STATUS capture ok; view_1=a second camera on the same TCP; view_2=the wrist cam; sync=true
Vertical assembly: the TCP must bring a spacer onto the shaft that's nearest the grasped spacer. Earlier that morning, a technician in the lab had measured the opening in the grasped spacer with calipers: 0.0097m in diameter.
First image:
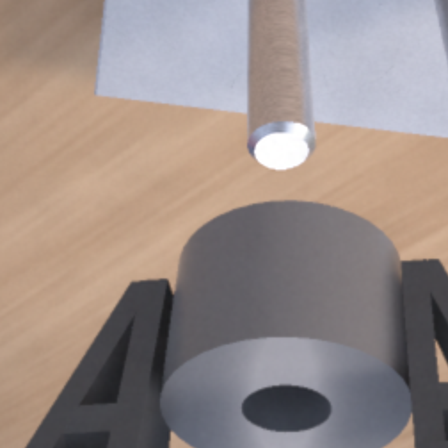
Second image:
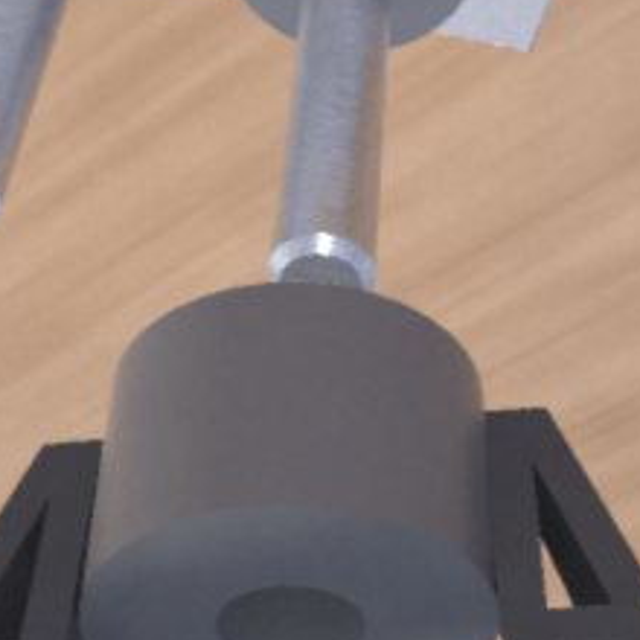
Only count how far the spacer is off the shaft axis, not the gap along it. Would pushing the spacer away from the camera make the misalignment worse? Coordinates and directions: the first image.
Yes

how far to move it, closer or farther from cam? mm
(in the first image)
closer, 4 mm

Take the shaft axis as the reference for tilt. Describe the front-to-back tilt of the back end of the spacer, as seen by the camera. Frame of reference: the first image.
Leaning toward the camera

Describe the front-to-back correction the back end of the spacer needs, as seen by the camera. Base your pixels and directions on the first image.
Leaning away from the camera

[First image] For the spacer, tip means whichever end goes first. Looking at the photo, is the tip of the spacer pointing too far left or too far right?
It's pointing too far right.
